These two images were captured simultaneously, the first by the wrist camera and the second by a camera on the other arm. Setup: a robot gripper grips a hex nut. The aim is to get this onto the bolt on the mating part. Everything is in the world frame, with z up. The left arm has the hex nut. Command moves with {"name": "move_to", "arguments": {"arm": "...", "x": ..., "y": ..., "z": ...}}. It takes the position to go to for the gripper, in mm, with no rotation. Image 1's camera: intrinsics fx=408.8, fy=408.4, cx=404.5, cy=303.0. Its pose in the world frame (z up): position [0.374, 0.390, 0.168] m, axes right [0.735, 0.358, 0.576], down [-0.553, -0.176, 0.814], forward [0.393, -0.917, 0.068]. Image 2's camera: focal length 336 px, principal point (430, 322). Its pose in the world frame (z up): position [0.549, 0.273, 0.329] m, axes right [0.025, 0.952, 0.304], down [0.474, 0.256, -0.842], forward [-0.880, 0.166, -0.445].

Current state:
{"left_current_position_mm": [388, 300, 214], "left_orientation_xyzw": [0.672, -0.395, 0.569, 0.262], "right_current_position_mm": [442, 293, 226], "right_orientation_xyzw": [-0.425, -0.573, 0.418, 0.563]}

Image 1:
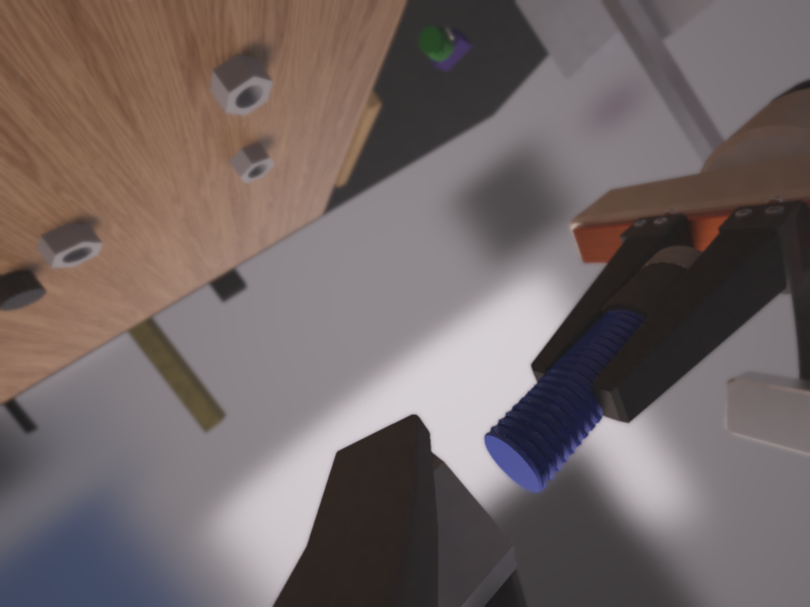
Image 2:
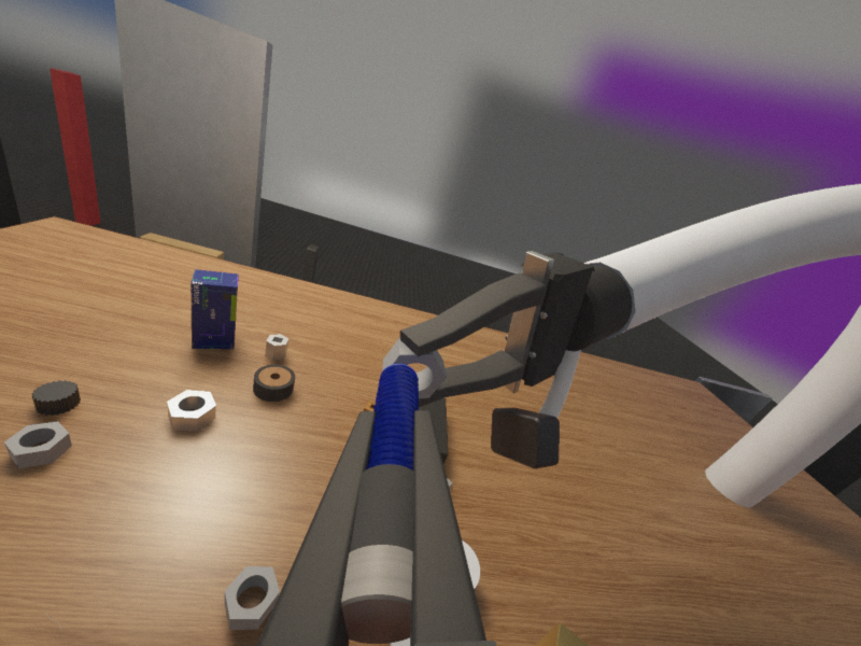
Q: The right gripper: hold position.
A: {"name": "move_to", "arguments": {"arm": "right", "x": 442, "y": 293, "z": 226}}
